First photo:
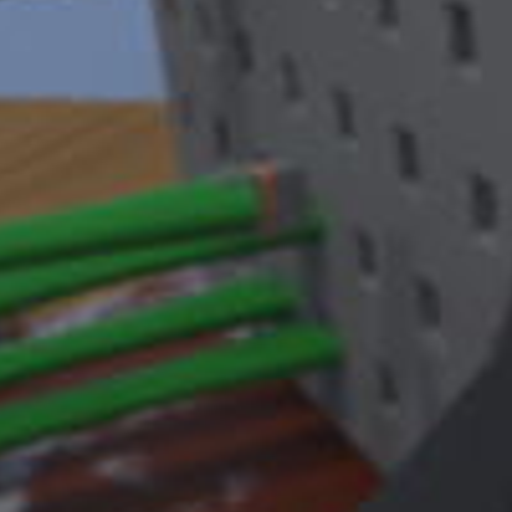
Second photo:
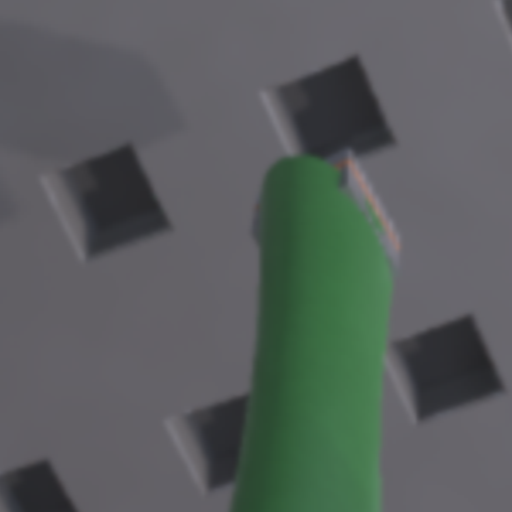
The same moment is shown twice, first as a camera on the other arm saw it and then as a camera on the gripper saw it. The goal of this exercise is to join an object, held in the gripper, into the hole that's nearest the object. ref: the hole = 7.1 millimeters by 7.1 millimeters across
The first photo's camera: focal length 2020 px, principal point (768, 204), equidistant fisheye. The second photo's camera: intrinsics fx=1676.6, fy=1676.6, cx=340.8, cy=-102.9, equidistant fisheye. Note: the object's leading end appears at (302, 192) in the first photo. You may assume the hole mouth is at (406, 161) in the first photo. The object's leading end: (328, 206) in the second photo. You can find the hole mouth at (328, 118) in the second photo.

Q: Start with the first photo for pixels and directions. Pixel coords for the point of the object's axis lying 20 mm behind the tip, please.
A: (123, 224)
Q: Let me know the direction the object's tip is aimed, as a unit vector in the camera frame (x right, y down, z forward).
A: [0.88, -0.18, 0.44]
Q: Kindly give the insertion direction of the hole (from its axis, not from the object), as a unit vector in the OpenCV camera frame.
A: [0.86, -0.23, 0.45]
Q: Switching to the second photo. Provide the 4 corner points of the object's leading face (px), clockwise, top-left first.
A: (275, 190), (344, 155), (382, 221), (313, 256)
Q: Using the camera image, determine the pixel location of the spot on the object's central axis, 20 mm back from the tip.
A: (321, 324)
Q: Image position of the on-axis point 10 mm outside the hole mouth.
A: (321, 167)
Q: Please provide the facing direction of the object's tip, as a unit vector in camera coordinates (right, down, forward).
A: [0.01, -0.14, 0.99]
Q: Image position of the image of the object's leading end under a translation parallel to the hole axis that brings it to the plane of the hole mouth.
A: (338, 139)
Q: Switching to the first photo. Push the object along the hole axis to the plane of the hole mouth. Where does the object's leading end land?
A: (412, 164)
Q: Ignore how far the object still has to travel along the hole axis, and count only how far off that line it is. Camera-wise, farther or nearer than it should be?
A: Nearer
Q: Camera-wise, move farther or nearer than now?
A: Farther
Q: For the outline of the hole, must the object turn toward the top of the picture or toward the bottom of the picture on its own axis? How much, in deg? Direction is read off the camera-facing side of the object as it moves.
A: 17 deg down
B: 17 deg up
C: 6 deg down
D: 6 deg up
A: C
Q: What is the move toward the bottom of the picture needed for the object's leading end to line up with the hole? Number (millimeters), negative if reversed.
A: -0.5
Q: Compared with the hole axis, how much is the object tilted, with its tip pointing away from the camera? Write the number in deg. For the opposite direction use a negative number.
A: -1
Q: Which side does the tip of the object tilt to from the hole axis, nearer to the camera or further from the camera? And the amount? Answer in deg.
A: 1 deg nearer
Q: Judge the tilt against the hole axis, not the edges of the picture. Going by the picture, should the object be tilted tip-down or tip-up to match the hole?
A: tip-up
